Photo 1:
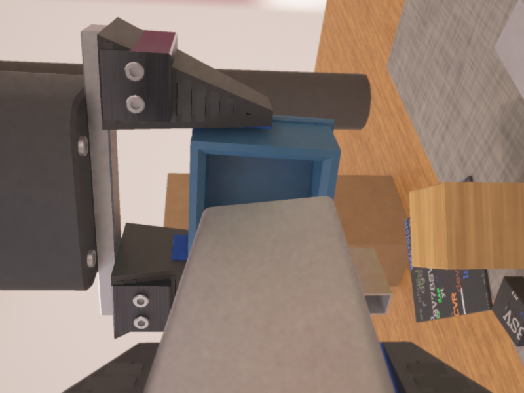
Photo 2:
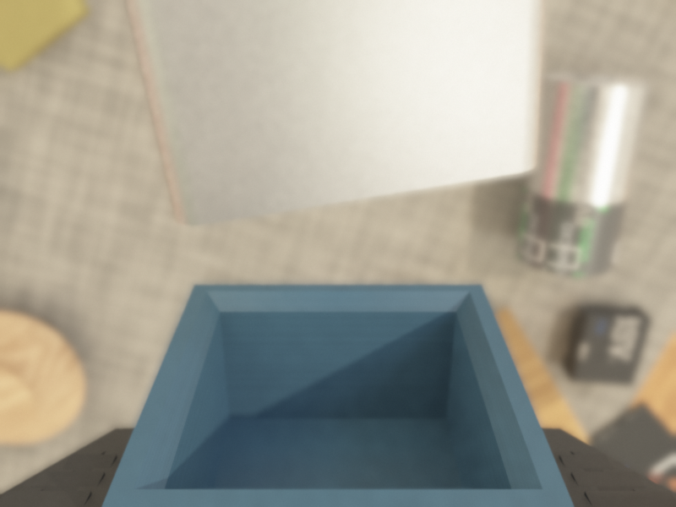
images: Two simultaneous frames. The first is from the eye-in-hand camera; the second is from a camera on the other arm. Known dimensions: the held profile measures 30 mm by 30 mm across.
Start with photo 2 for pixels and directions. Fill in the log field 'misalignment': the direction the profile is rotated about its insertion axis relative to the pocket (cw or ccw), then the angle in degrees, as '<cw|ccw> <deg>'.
ccw 11
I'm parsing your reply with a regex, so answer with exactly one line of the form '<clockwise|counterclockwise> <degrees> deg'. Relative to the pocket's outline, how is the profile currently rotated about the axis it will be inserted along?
counterclockwise 11 deg
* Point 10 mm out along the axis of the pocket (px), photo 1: [261, 230]
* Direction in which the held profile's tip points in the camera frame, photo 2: [0.09, 0.87, 0.48]
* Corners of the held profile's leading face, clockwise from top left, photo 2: [179, 119], [431, 83], [547, 168], [172, 230]
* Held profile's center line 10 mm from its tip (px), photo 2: [321, 34]
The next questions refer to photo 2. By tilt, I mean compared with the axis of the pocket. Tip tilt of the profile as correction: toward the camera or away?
As correction, the tip should be tilted 3° toward the camera.
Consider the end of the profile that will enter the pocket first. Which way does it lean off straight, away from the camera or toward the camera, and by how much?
Away from the camera, 3°
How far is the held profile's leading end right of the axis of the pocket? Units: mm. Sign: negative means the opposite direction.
-1
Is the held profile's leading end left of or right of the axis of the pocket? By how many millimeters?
Left, 1 mm
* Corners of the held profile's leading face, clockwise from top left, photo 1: [200, 208], [334, 195], [341, 310], [219, 321]
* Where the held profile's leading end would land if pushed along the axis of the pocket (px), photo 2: [332, 356]
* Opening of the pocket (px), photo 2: [337, 368]
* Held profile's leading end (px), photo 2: [331, 139]
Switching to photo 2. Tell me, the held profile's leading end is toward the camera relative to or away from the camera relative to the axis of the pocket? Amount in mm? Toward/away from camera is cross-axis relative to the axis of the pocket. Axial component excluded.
Away, 2 mm
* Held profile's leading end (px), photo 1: [273, 261]
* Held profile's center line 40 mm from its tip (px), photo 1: [274, 376]
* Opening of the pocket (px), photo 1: [260, 212]
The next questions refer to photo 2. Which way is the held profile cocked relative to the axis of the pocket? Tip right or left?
Right
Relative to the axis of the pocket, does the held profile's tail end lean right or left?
Left
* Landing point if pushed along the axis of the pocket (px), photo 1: [269, 211]
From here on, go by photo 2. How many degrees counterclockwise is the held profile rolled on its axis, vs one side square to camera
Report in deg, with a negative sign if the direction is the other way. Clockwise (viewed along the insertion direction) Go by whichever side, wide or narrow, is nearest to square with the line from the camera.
9
